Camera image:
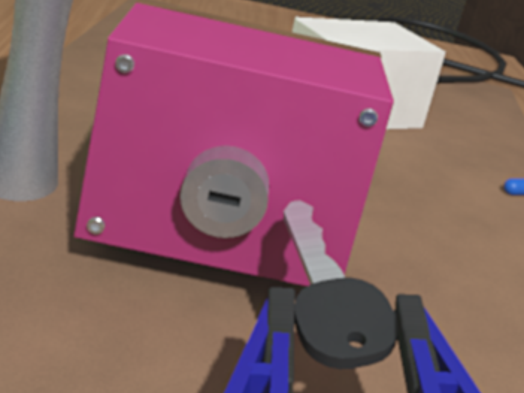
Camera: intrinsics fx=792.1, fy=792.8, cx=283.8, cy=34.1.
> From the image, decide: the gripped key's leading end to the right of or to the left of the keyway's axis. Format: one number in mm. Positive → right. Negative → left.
18
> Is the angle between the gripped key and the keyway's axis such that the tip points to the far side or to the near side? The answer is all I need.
near side
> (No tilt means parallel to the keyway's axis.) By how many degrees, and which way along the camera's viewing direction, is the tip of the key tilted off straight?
11° toward the camera
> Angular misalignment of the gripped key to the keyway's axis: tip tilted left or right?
left
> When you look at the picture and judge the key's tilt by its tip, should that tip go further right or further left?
The tip should go further right.
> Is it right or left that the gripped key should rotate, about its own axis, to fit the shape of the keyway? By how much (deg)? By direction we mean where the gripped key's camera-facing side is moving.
right, 10°
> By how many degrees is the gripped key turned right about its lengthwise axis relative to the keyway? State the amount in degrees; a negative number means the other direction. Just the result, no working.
-10
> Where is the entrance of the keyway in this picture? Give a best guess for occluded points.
(224, 198)
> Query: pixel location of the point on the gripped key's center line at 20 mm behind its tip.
(319, 260)
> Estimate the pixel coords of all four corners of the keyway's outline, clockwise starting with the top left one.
(209, 190), (241, 197), (239, 207), (207, 200)
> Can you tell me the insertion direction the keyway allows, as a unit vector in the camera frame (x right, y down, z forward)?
[0.02, -0.28, 0.96]
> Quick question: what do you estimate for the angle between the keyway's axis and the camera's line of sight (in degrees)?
29°
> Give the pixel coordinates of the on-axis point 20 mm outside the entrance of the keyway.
(216, 240)
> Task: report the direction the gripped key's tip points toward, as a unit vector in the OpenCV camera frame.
[-0.27, -0.47, 0.84]
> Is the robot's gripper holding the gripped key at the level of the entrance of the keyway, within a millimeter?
yes
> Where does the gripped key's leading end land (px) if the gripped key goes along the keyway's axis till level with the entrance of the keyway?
(295, 203)
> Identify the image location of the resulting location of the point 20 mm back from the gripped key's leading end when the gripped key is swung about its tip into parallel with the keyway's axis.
(294, 247)
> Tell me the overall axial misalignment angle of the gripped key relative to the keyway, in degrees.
21°
